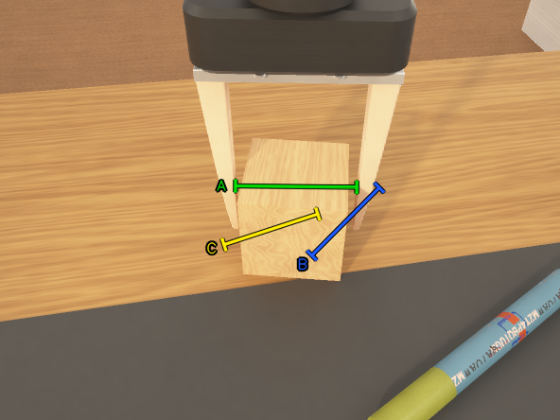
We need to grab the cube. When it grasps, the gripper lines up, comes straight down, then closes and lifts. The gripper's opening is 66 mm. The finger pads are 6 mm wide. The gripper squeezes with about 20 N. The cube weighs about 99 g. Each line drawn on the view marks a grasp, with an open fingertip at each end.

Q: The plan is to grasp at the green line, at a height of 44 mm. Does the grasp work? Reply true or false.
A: true
